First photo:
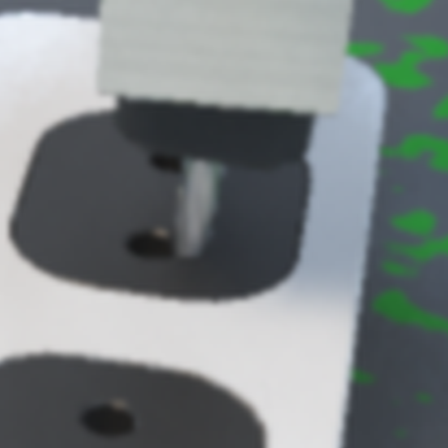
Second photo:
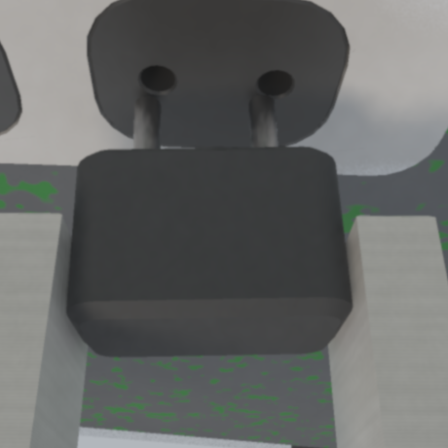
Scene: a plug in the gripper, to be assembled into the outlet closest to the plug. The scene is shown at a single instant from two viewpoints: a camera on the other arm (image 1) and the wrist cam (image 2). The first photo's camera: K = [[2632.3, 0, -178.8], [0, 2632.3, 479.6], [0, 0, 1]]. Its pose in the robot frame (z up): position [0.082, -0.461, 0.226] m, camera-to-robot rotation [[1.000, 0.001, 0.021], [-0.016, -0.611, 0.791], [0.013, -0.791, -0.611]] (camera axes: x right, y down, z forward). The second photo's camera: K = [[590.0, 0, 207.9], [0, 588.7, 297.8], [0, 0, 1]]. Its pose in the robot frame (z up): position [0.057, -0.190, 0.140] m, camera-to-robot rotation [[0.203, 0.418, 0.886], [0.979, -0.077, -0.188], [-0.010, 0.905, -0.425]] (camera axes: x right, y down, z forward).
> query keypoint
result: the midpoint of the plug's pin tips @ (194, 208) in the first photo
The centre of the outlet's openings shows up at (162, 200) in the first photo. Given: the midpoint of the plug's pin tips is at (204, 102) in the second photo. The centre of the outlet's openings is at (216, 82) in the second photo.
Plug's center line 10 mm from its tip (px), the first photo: (209, 131)
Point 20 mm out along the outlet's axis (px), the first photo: (179, 44)
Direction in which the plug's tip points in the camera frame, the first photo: [-0.07, 0.80, 0.59]
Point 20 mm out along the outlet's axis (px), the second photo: (216, 184)
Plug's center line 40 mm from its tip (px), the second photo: (209, 328)
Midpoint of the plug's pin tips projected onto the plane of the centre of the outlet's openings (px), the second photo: (204, 99)
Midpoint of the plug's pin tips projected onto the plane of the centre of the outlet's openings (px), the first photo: (194, 212)
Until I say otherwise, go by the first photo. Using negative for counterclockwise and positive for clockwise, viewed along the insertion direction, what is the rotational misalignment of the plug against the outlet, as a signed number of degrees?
-2°
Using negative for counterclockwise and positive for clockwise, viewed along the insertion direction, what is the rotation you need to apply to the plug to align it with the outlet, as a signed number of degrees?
+2°
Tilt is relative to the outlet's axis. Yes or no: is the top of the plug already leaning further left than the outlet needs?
no
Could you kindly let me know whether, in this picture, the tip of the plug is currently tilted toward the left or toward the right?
The tip is tilted toward the left.
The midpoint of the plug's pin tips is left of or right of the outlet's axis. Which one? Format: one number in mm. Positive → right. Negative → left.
4
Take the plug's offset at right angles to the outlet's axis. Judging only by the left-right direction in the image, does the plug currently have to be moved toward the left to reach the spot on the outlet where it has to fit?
Yes
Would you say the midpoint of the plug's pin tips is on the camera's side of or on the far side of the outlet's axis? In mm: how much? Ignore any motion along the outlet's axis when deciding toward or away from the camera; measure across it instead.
Camera's side, 2 mm
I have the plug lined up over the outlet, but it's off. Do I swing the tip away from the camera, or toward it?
Away from the camera.
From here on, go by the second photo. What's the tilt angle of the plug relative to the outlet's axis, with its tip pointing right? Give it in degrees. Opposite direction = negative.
-2
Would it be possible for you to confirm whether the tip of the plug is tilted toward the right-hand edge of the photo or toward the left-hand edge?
It is tilted toward the left-hand edge.
